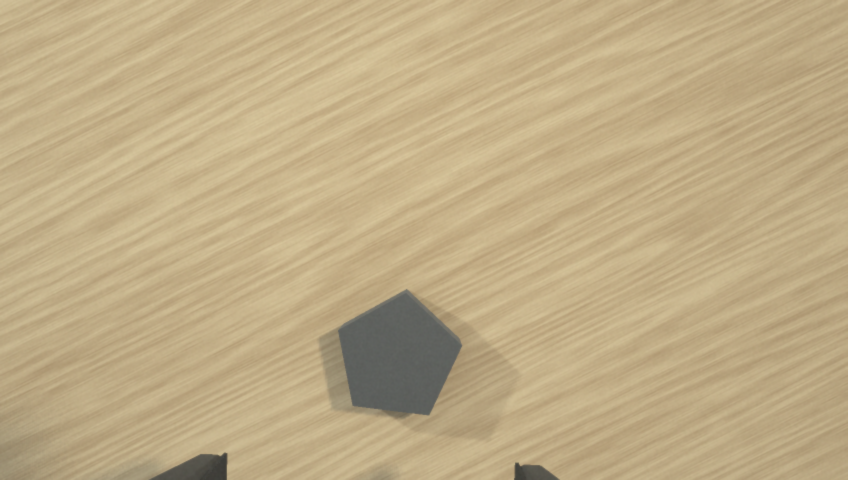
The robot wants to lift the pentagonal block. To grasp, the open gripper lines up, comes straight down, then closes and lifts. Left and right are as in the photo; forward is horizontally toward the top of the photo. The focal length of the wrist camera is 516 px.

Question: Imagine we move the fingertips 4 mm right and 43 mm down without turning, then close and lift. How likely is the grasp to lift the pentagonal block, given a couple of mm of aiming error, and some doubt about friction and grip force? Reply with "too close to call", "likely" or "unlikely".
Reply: too close to call

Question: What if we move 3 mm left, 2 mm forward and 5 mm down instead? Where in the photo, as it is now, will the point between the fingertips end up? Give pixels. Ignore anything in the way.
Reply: [361, 461]

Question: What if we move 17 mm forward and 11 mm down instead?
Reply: [374, 394]
